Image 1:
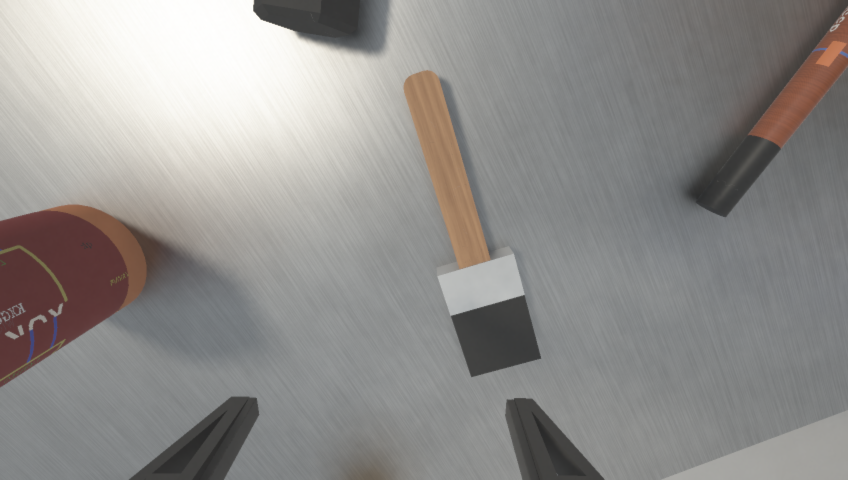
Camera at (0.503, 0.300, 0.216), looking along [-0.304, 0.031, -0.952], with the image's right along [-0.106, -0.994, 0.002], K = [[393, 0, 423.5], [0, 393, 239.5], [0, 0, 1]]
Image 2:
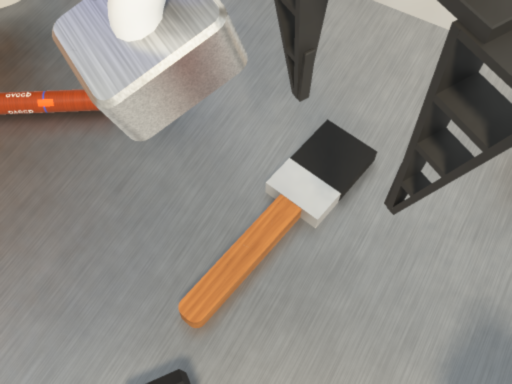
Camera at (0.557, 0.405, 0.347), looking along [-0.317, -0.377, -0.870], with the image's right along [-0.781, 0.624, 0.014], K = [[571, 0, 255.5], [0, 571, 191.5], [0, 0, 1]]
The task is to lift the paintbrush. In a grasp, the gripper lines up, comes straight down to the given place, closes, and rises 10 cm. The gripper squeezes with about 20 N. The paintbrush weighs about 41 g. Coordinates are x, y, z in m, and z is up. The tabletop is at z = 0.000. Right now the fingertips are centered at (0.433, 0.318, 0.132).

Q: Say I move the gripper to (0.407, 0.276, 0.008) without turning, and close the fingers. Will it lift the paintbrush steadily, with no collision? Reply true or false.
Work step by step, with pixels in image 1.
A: Open fingertips: (427, 283) and (538, 284)
Their height above the table: 0.008 m
Way in: clear.
The fingers overlap it by 0.005 m from their tips.
Width at the pads: 0.047 m
Once gripped, the pads press on it about 20° from head-on.
Weight: about 41 g
Center of mass: (473, 261), 0.014 m horizontally from the middle of where it's gripped
The pads can hold that.
Answer: true

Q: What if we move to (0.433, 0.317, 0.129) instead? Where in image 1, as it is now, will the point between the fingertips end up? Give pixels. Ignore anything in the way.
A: (388, 397)

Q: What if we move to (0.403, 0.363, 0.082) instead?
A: (296, 388)

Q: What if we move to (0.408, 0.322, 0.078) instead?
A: (393, 362)

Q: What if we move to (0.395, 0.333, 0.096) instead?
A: (366, 423)
